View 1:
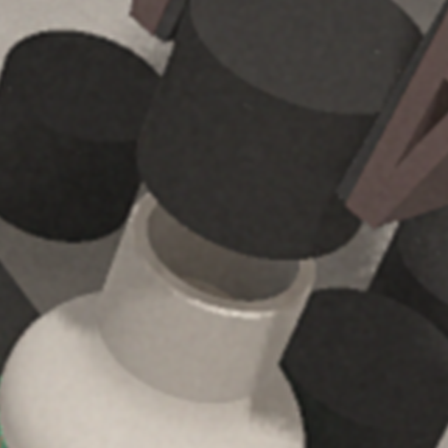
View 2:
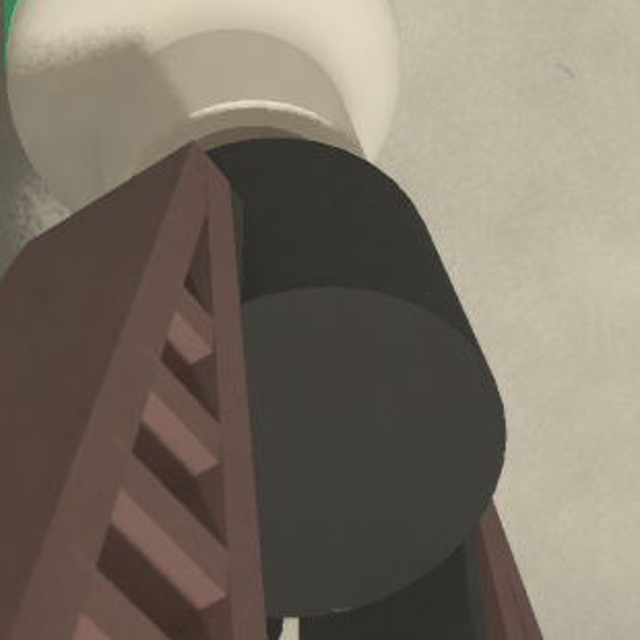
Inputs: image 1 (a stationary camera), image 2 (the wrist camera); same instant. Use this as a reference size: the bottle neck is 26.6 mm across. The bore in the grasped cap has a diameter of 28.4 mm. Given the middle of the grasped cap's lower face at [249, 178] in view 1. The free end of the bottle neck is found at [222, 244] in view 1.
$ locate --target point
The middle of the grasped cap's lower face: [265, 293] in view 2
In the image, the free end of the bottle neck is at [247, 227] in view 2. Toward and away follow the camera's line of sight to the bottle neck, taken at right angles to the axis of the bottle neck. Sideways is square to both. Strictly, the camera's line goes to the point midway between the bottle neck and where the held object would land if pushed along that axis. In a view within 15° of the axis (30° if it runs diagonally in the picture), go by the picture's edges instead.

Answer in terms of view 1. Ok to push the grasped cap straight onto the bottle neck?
Yes. It's lined up and straight, so slide it straight on.
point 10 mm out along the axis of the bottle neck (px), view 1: [244, 193]
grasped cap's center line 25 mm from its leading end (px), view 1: [307, 39]
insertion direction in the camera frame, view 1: [-0.14, 0.76, 0.64]
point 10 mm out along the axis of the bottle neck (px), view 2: [260, 278]
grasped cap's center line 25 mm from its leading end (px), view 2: [307, 451]
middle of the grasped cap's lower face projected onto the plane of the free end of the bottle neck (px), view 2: [248, 227]
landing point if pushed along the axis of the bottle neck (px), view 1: [222, 244]

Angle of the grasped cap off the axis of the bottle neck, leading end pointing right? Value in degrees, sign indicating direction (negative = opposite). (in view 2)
0.0
